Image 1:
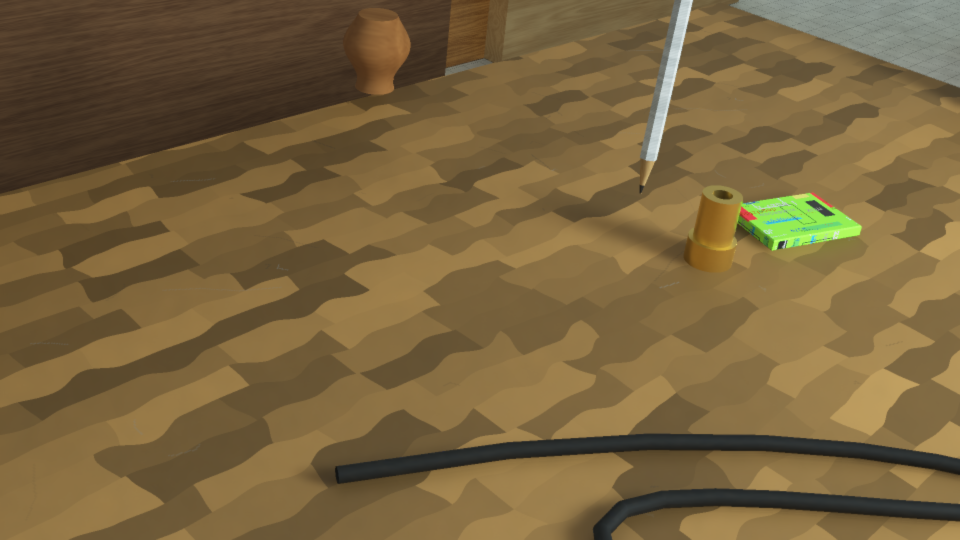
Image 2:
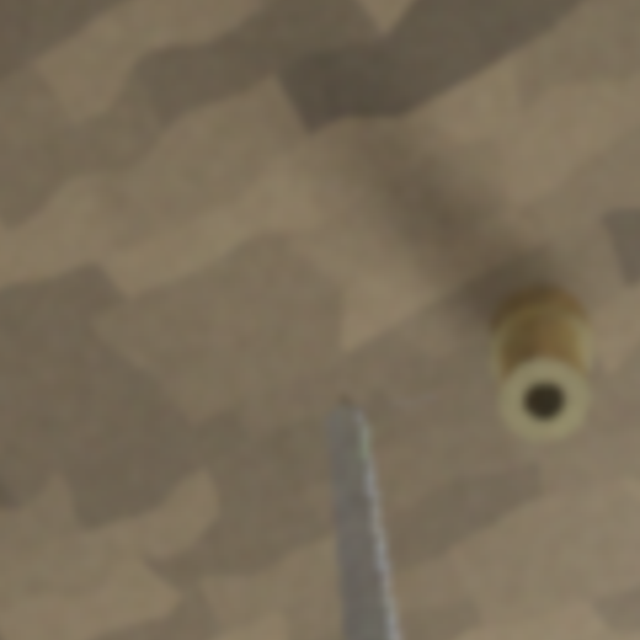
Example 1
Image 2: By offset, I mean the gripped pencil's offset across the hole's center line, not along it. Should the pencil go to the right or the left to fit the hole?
It should go to the right.
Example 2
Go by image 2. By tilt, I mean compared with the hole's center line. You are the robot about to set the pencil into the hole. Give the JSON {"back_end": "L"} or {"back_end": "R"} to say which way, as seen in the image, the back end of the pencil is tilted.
{"back_end": "R"}
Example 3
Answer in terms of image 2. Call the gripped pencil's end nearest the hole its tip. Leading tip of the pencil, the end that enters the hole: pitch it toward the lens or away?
Toward the lens
